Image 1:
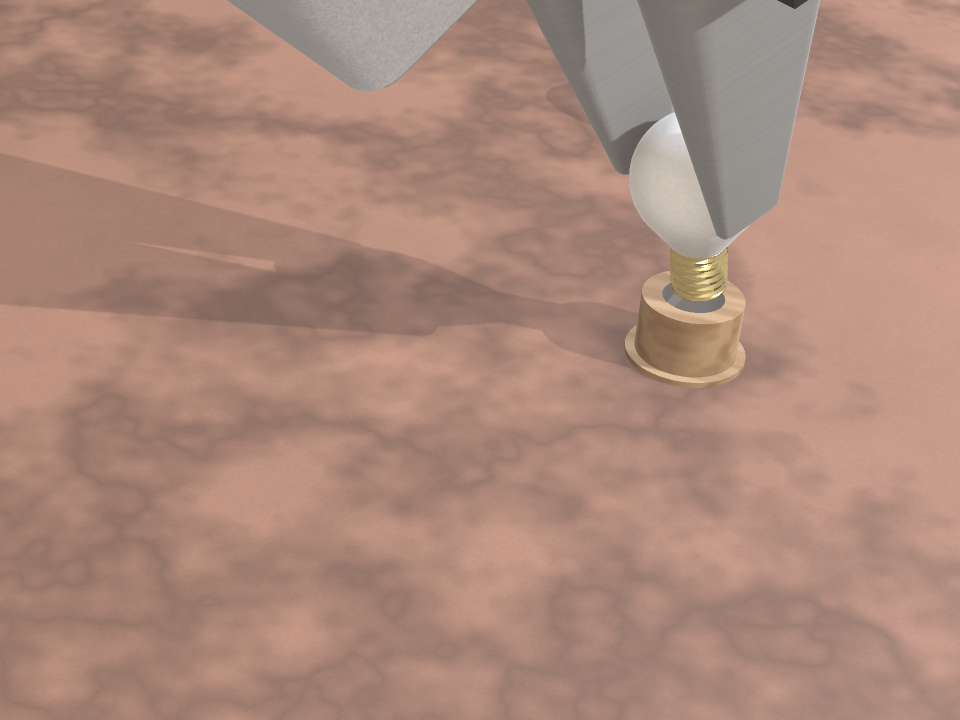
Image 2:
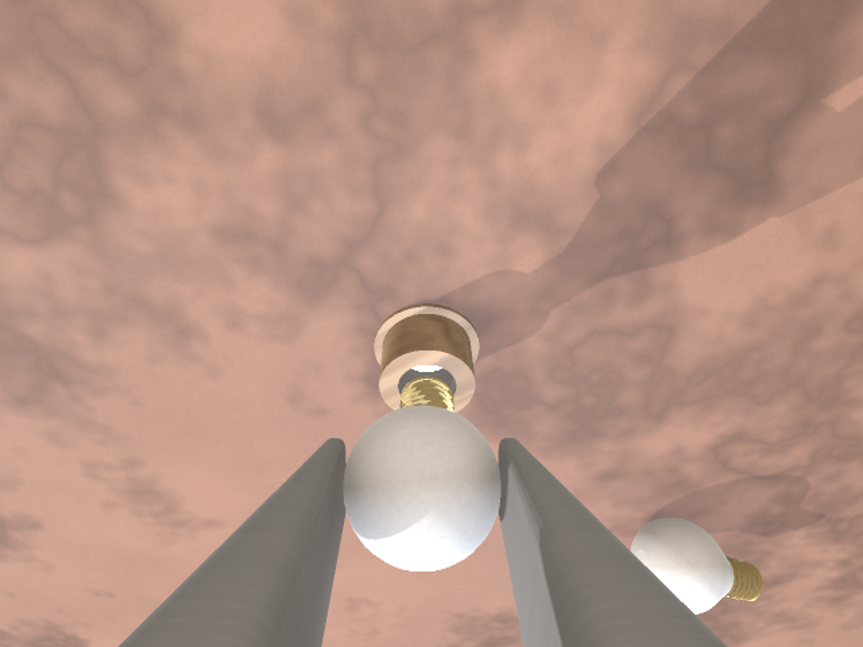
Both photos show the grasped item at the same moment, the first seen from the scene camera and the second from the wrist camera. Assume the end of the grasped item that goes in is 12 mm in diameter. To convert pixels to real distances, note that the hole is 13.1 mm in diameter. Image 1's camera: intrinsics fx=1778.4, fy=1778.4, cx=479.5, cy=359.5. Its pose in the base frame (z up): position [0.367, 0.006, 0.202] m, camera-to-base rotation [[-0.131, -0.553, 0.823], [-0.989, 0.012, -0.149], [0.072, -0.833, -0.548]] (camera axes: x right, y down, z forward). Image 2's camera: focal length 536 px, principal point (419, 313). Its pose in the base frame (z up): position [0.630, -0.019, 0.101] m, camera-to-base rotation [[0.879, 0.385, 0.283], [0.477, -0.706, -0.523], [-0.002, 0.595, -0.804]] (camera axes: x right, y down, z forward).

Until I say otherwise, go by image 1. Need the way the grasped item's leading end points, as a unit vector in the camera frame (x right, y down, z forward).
[0.08, 0.73, 0.68]

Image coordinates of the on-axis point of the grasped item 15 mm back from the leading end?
(698, 228)

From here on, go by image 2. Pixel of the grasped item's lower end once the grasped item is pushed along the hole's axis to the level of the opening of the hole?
(427, 390)

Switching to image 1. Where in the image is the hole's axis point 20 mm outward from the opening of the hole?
(707, 211)

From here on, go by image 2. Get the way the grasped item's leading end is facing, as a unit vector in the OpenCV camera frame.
[0.05, -0.40, 0.92]

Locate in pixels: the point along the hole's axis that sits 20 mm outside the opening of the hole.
(428, 459)

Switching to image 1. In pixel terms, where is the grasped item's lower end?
(698, 284)

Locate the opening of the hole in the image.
(693, 296)

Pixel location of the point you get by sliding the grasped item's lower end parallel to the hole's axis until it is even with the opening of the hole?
(697, 294)

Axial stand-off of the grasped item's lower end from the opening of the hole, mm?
2.5 mm

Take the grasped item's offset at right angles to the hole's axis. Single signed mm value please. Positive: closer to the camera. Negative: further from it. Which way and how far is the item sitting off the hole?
-0.8

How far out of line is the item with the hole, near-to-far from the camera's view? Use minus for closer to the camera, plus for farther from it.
+0.8 mm

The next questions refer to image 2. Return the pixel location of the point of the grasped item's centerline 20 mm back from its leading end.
(423, 456)

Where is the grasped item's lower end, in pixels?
(427, 398)

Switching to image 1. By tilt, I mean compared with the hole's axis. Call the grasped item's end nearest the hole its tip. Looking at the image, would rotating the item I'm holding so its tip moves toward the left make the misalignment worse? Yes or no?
No

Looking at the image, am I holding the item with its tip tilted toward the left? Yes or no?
No

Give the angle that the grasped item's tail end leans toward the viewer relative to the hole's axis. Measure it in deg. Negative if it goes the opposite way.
11

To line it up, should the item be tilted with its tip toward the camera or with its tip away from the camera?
Tilt it 11° with its tip toward the camera.

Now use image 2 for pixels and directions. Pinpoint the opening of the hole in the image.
(427, 386)
